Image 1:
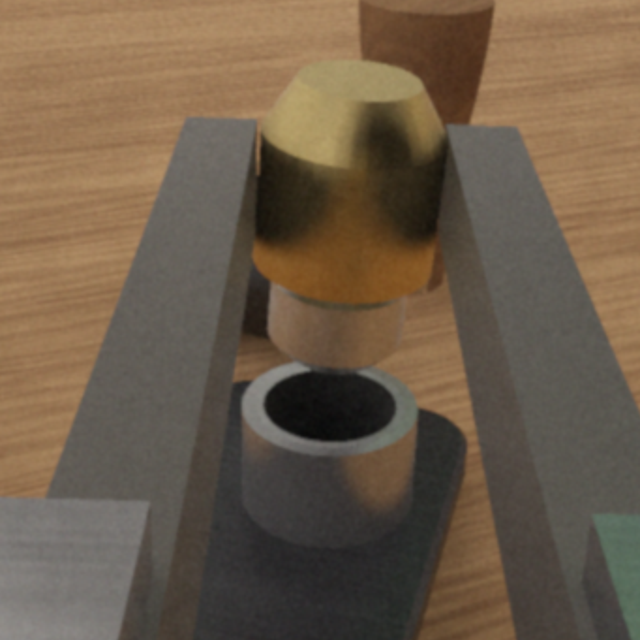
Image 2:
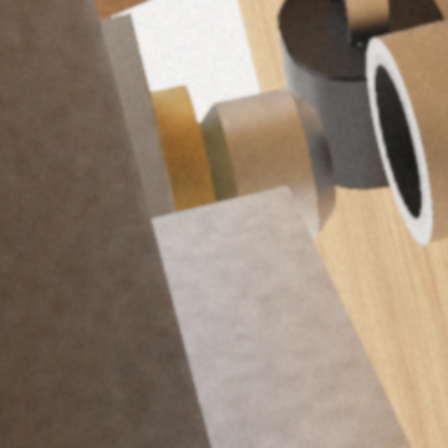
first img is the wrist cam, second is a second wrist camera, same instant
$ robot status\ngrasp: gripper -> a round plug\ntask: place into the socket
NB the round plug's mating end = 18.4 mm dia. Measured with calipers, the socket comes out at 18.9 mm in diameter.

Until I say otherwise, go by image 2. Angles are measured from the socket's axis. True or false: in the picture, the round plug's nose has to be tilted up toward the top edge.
True
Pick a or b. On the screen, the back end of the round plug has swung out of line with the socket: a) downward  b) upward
b
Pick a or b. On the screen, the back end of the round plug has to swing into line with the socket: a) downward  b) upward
a
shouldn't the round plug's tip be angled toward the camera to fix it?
yes
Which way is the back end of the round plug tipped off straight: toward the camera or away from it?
The back end is tipped toward the camera.
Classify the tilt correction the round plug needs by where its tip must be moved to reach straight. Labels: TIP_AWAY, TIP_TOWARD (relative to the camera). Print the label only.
TIP_TOWARD
